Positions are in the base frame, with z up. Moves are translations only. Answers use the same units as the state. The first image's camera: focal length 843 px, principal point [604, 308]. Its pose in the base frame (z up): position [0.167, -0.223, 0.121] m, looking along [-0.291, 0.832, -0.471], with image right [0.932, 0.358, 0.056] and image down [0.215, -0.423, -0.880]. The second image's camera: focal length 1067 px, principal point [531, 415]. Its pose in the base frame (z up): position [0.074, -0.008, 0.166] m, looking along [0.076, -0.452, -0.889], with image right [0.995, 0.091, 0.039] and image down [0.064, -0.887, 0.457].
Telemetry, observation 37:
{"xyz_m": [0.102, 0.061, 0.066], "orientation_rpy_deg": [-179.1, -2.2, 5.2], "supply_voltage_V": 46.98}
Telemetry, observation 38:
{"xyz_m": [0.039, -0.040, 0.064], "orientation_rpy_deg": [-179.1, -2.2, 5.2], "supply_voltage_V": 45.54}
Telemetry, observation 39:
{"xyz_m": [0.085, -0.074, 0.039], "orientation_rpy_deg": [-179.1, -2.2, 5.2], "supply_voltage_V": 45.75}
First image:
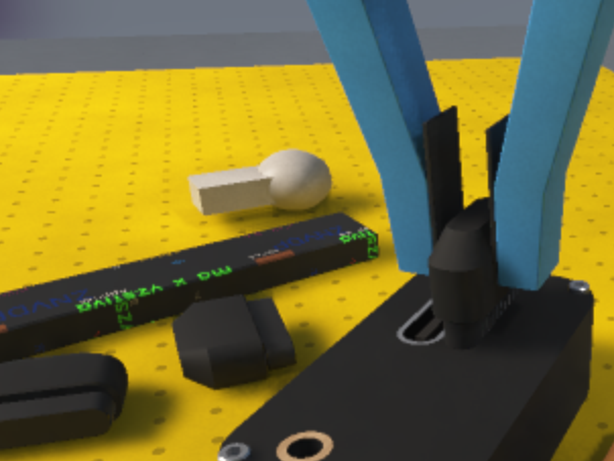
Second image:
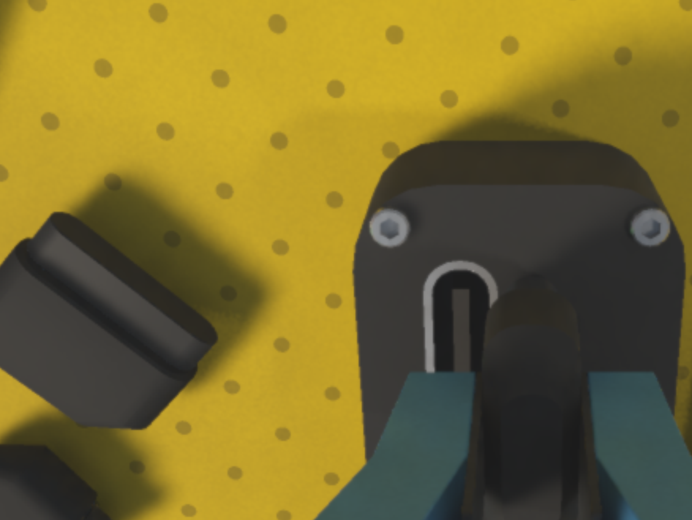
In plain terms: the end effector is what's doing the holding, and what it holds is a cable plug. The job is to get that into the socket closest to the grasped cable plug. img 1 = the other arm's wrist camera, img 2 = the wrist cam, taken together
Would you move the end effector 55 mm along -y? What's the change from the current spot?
[0.000, -0.055, 0.000]
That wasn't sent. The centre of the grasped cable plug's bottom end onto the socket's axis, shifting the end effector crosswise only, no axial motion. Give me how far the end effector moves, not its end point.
[-0.010, 0.000, 0.000]
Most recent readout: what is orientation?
[-179.1, -2.2, 5.2]
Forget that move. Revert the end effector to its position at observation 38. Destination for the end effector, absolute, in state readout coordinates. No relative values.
[0.039, -0.040, 0.064]
